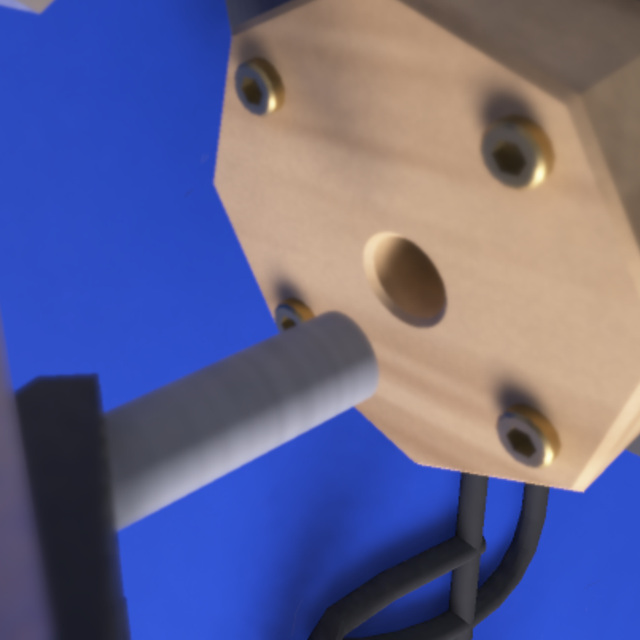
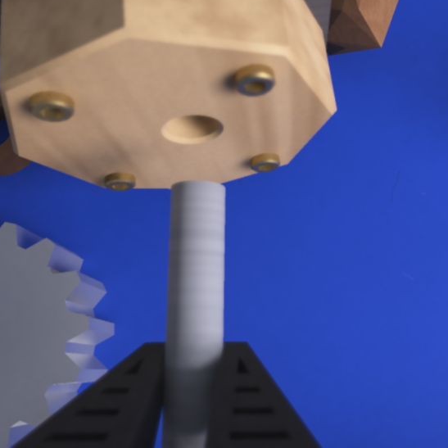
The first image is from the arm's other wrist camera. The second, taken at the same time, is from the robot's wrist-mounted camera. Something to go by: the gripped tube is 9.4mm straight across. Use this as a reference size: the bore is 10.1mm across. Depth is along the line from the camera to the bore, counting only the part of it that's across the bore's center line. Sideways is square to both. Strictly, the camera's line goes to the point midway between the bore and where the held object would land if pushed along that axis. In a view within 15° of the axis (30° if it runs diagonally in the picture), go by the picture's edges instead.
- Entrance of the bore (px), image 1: [403, 280]
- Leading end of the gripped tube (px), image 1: [345, 355]
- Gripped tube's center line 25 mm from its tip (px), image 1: [132, 460]
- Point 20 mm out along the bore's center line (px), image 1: [272, 373]
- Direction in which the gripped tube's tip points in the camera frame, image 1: [0.80, -0.27, 0.53]
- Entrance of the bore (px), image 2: [192, 130]
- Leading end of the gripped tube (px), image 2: [198, 187]
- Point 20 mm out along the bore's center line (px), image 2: [201, 231]
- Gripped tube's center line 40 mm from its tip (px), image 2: [192, 431]
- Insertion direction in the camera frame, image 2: [-0.13, -0.95, 0.30]
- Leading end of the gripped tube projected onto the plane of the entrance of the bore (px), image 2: [192, 121]
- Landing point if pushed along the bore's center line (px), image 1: [428, 294]
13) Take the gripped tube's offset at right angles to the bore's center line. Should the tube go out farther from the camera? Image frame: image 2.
Yes
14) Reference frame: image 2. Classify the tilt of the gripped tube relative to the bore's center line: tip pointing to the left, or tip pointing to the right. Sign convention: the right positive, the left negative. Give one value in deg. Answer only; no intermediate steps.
6
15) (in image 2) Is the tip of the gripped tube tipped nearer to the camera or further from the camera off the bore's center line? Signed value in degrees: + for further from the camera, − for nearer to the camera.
-6
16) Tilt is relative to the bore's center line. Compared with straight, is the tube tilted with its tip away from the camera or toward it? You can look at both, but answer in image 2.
It's tilted with its tip toward the camera.
